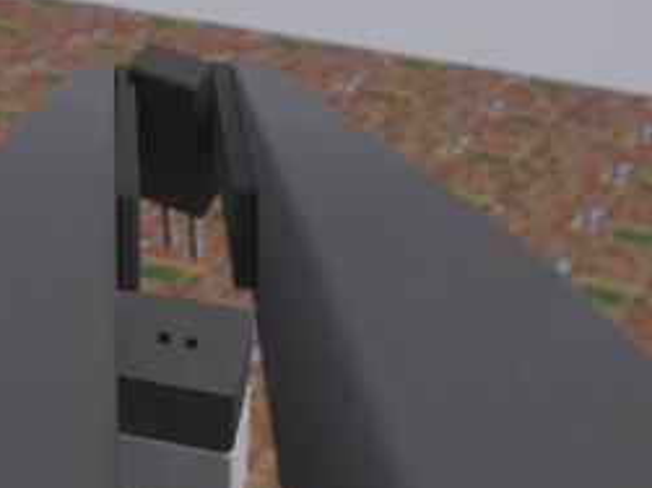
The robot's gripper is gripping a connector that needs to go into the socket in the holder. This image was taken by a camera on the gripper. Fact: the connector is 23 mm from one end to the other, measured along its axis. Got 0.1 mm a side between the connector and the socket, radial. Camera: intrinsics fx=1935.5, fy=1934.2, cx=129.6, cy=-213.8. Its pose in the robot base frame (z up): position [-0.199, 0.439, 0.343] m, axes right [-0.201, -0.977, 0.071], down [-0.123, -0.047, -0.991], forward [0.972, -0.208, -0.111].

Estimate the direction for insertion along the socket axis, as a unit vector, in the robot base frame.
[0.45, -0.16, -0.88]

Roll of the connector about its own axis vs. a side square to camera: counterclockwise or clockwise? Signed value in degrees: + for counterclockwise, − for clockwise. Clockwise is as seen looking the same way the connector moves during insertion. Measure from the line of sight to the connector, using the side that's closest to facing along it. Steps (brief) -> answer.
Across its tip, its midline runs from [166, 244] to [199, 257]
Square to the camera, that would run from [164, 252] to [201, 249]
So it's rolled about 29° clockwise
Final answer: -29

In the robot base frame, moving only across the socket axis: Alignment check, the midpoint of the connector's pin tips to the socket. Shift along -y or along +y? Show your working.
Move right ≈ -0.4 mm, along [-0.23, -0.97, 0.06]
Move to the far side ≈ -1.5 mm, along [0.86, -0.18, 0.47]
y: -0.4 × -0.97 + -1.5 × -0.18 = 0.7 mm
Final answer: +y

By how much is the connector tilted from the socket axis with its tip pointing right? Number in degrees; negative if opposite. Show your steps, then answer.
Tip at [182, 251]
20 mm back along its center line: [172, 88]
If it were straight, that would be at [185, 83]
The difference has a component of 13.3 px left
At about 12.19 px/mm, that's 13.3 / 12.19 = 1.1 mm
Its back end leans asin(1.1 / 20) = 3° that way, so its tip points right
Final answer: 3

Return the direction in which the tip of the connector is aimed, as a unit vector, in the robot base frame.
[0.46, -0.22, -0.86]

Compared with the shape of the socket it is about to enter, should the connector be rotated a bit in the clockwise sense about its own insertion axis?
No

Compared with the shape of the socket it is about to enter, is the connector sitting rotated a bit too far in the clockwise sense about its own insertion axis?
Yes

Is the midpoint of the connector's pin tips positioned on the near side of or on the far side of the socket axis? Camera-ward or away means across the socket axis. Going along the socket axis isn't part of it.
far side

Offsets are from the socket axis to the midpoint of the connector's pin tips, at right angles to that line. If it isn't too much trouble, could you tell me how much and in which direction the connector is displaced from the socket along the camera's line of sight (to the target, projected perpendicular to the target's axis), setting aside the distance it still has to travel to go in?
1.5 mm away from the camera

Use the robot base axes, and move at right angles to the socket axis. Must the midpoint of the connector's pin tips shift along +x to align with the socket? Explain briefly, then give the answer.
Move right ≈ -0.4 mm, along [-0.23, -0.97, 0.06]
Move to the far side ≈ -1.5 mm, along [0.86, -0.18, 0.47]
x: -0.4 × -0.23 + -1.5 × 0.86 = -1.2 mm
Final answer: no

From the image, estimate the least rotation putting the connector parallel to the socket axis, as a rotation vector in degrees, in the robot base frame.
[3, 1, 1]

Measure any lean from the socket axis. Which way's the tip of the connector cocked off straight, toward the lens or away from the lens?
Away

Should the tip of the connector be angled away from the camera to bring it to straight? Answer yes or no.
no

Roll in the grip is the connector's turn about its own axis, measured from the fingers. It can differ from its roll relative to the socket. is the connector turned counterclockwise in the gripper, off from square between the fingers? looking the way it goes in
no

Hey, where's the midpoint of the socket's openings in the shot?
[177, 340]

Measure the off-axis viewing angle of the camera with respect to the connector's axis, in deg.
40

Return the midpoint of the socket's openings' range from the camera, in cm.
18.2 cm

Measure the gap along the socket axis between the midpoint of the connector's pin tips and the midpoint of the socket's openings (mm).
10.1

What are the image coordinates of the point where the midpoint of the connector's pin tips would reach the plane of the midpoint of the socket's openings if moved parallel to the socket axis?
[181, 327]
